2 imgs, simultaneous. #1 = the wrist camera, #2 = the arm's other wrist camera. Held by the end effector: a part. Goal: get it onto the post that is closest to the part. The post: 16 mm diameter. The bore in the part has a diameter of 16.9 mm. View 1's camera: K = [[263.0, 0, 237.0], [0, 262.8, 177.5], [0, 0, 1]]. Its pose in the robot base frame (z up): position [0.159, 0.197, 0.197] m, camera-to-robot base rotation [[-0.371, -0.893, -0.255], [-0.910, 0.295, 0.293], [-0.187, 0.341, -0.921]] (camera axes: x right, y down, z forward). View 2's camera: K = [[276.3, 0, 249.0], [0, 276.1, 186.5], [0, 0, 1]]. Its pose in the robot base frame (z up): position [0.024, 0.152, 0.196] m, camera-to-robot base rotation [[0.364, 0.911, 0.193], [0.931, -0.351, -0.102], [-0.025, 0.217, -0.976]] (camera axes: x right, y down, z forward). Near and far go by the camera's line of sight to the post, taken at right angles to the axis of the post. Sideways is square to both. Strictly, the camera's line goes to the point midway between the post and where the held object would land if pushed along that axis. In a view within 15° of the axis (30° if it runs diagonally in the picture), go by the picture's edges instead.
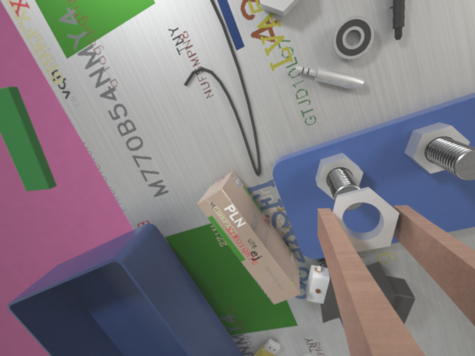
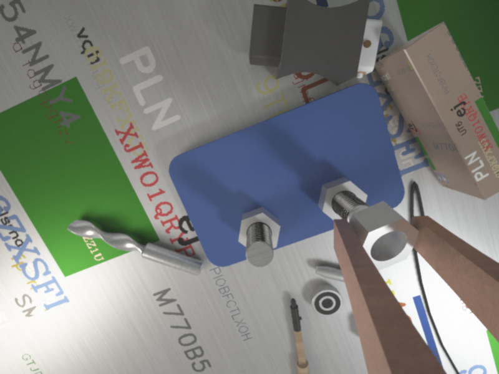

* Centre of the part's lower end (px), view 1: [360, 215]
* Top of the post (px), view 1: [349, 198]
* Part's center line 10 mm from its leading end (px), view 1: [361, 219]
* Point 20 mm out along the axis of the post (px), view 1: [357, 215]
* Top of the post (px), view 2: [362, 219]
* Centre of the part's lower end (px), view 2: [371, 227]
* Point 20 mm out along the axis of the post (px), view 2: [378, 233]
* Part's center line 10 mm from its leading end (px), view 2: [383, 241]
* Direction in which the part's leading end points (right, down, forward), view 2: [-0.18, -0.49, 0.85]
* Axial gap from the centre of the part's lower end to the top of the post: 16.7 mm
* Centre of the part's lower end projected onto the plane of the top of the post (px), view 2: [358, 215]
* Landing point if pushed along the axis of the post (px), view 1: [353, 201]
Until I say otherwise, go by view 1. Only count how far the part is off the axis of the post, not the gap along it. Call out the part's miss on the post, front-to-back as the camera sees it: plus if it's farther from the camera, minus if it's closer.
+2.7 mm
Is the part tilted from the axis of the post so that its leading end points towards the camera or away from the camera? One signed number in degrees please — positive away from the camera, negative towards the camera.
+21
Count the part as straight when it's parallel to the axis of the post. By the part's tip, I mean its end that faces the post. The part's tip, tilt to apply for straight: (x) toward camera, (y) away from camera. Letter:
x
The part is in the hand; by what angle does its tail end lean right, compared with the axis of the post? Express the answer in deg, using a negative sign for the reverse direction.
-2
